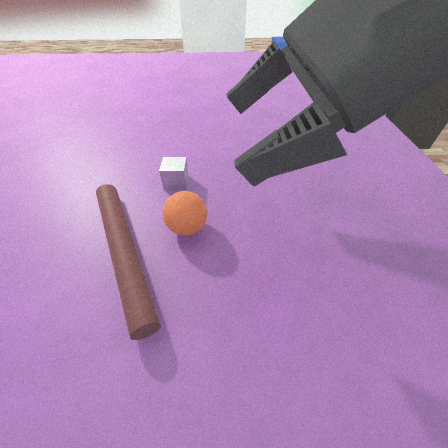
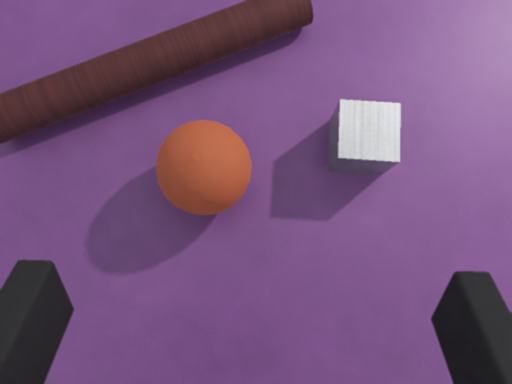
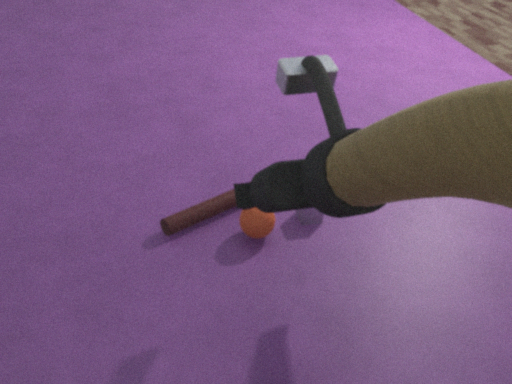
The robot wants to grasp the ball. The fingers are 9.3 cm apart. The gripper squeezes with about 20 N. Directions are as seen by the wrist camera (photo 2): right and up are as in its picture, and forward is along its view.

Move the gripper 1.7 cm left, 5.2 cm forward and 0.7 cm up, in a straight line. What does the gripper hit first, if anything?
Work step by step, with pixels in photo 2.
Path of the gripper's tip: (253, 291) to (209, 238)
Height above the table: 8.3 cm to 3.3 cm
Nothing is in the way.
Answer: Nothing

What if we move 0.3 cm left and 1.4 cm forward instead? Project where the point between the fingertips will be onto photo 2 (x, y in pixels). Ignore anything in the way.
(241, 278)

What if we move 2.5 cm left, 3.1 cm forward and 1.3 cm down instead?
(176, 307)

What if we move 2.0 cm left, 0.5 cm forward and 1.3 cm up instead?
(176, 234)
